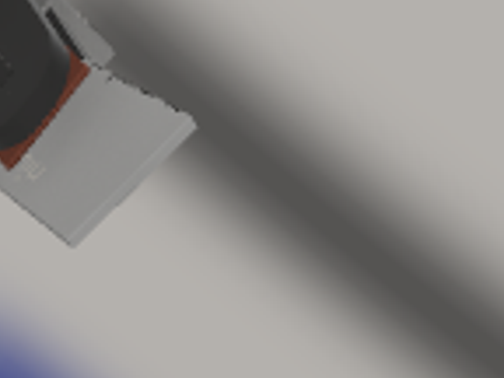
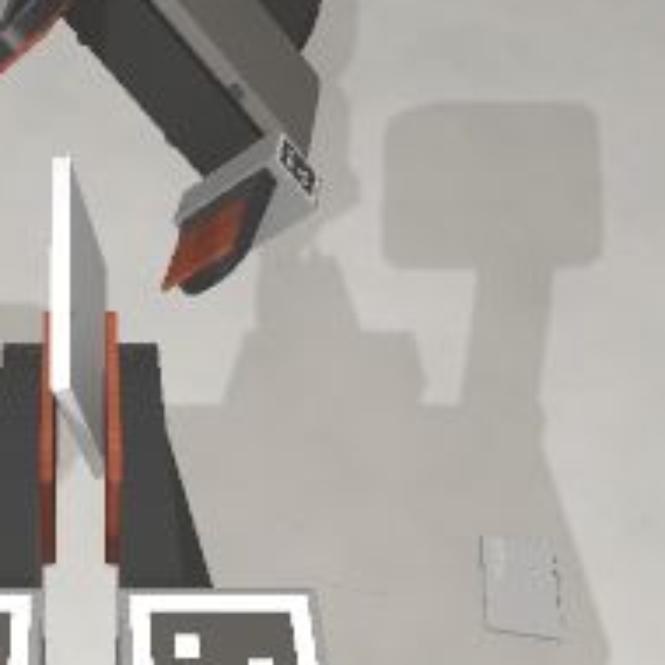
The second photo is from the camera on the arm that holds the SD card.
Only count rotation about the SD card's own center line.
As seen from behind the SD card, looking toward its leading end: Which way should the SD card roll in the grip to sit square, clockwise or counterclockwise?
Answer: Clockwise
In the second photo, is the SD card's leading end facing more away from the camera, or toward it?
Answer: Away
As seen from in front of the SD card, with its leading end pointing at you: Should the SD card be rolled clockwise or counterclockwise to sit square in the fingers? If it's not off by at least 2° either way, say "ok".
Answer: Counterclockwise
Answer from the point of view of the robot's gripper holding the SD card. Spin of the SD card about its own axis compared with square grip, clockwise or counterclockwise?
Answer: Counterclockwise
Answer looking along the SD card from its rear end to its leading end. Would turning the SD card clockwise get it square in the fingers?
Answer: Yes
